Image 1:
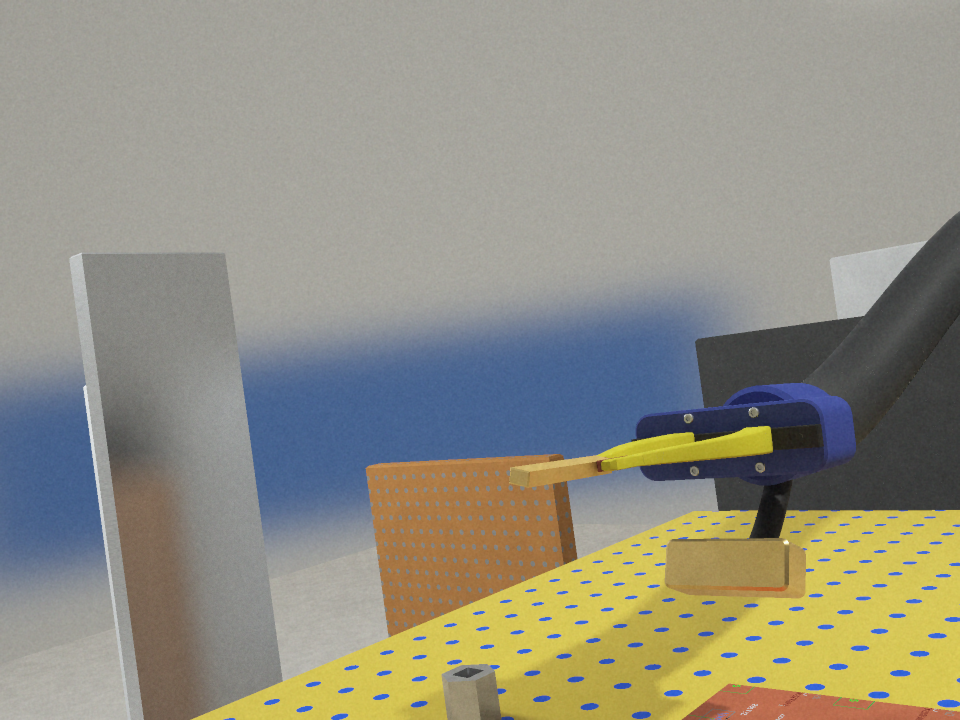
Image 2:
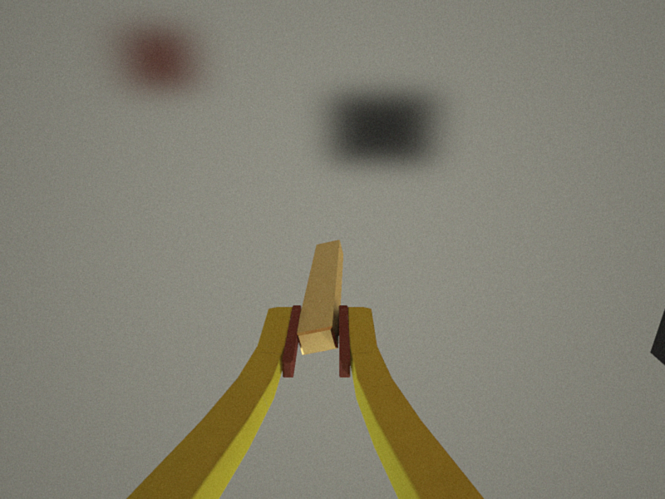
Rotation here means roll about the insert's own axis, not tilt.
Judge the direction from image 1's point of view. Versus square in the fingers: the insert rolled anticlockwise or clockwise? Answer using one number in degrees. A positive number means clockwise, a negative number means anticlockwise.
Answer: 13.5
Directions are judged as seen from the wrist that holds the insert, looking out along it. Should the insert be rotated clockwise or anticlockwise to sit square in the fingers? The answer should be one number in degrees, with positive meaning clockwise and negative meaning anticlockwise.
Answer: 13.5
